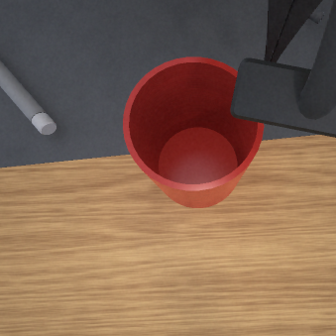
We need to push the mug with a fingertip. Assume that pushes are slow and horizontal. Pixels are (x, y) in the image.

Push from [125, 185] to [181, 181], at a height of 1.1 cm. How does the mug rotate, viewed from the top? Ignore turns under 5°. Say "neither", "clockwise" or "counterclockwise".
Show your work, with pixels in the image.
In the image, it goes mostly right.
The center of mass is at [202, 147]. Projected to the push's height, it's at [203, 159].
The push's line passes below the center of mass.
Pushing right, below the center of mass, turns it counterclockwise.
Answer: counterclockwise
